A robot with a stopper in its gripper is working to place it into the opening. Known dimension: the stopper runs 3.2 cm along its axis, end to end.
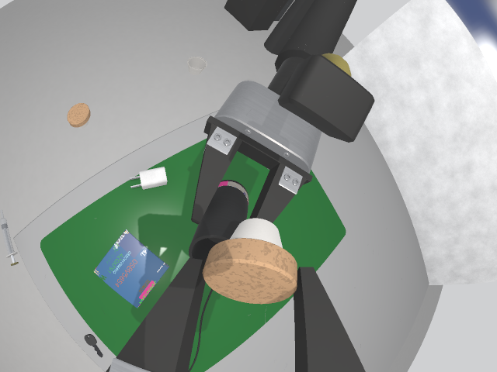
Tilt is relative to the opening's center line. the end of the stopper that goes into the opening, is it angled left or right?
right

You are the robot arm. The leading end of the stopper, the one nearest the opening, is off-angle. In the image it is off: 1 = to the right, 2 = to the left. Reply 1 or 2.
1

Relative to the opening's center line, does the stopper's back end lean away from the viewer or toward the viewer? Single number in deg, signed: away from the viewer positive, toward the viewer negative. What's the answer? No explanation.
+14

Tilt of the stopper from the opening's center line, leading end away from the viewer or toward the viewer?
Toward

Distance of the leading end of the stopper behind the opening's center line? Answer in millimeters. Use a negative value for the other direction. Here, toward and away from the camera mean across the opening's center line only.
-23.9

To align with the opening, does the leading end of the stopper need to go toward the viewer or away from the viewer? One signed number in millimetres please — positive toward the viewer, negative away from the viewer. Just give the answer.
-23.9

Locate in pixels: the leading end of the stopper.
(257, 233)

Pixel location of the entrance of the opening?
(215, 256)

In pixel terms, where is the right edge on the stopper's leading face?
(278, 236)

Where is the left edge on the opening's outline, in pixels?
(191, 253)

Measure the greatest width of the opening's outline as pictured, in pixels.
49 px

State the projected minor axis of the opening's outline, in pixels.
34 px

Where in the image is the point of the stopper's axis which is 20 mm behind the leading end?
(252, 264)

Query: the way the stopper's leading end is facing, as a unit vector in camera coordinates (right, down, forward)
[0.16, -0.58, 0.80]

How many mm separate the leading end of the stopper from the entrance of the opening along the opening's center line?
3.0 mm

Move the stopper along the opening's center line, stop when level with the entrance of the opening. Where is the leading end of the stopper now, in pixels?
(257, 229)
